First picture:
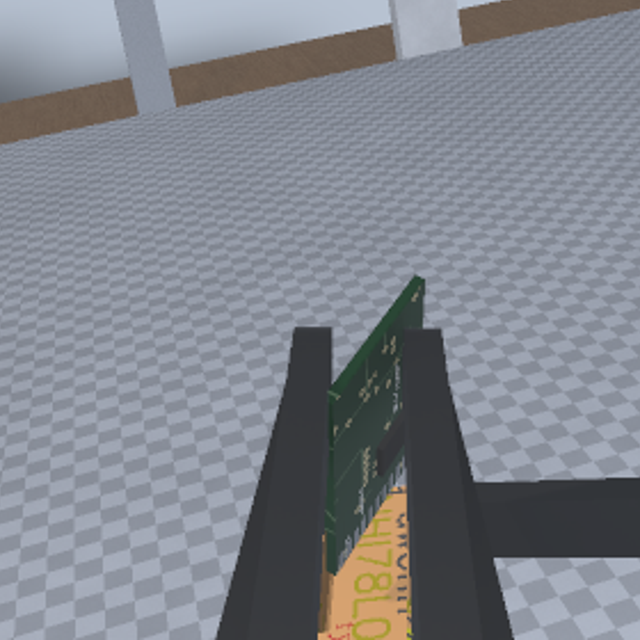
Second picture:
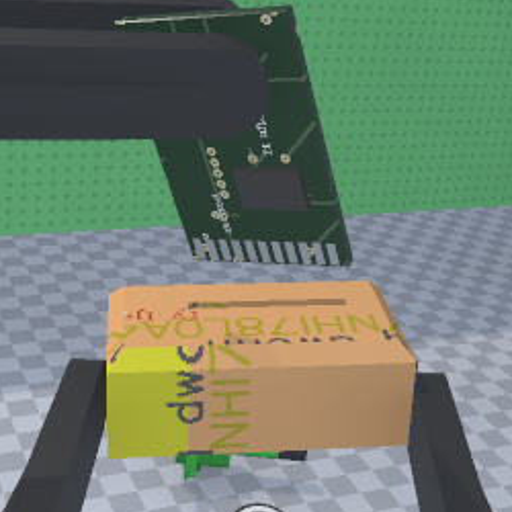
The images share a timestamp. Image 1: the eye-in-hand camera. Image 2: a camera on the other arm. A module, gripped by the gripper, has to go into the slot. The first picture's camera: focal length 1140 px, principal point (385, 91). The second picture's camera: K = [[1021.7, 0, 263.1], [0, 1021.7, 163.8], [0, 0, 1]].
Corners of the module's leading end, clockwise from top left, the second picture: (198, 254), (353, 260), (350, 268), (194, 260)
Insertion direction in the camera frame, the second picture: [-0.04, 0.94, 0.33]
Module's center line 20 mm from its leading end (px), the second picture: (235, 138)
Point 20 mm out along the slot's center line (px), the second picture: (273, 178)
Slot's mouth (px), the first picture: (327, 570)

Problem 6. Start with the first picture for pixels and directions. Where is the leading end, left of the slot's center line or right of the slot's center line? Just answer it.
Right
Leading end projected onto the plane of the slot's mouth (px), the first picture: (384, 569)
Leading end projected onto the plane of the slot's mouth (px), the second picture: (268, 332)
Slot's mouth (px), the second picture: (267, 303)
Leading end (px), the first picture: (373, 508)
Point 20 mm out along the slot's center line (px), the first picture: (305, 460)

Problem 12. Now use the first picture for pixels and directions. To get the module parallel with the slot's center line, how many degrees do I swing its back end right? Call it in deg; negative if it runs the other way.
-6.1

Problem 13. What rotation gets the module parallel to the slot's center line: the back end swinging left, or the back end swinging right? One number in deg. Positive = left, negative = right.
6.1
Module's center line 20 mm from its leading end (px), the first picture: (374, 422)

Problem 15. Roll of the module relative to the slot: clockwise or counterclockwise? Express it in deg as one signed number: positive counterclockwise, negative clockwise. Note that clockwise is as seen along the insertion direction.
-29.7

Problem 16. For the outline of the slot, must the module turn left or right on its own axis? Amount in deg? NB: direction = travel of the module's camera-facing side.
29.7° right

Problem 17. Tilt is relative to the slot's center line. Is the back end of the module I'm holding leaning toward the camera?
Yes.

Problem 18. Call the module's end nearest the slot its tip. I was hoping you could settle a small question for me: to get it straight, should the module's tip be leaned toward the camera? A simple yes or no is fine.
Yes

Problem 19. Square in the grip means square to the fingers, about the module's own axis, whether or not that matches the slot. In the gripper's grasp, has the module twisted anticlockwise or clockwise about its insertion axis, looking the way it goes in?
Clockwise

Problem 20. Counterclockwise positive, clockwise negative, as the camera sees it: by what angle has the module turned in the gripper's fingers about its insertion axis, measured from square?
-29.7°

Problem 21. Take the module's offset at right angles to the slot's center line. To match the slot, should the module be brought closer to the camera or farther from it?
Farther

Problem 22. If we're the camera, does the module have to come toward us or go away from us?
away from us
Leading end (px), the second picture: (271, 260)

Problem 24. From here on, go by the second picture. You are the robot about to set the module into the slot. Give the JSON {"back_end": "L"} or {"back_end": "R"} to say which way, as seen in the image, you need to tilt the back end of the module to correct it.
{"back_end": "R"}

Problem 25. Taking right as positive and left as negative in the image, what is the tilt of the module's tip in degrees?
15.3°

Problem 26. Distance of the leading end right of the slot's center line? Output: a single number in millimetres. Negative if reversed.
0
